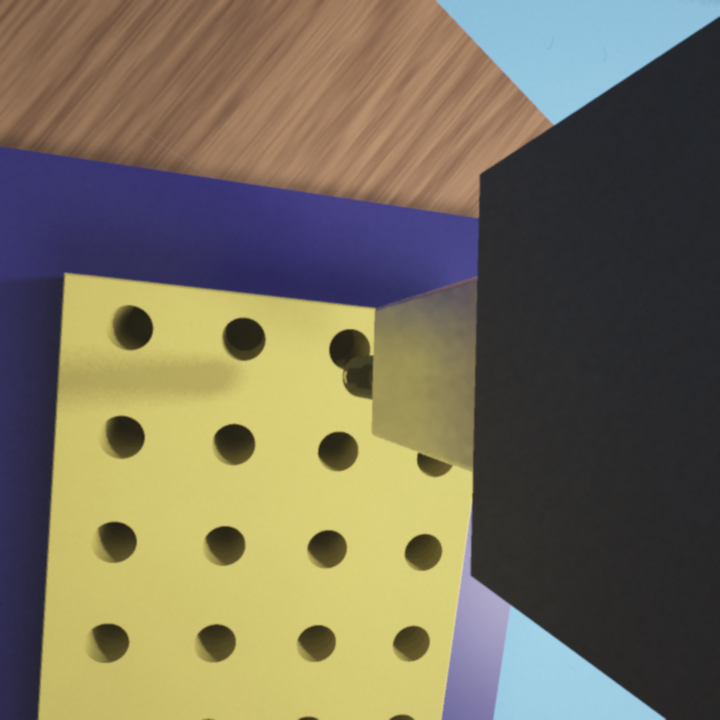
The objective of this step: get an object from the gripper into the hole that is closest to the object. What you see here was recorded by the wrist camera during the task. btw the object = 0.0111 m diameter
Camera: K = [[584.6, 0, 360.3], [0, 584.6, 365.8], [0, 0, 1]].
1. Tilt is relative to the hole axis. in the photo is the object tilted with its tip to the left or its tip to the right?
left
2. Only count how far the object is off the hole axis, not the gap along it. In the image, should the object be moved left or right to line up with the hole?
Right
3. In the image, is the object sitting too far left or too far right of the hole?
Left
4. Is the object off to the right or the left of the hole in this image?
The left
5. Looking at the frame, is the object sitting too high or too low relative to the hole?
Too low
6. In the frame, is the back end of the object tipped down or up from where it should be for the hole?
up
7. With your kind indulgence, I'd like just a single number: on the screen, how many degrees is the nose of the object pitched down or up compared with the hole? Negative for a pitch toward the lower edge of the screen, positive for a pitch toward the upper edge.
-7°
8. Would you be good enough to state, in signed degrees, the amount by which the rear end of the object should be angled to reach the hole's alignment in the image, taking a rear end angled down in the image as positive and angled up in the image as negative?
+7°
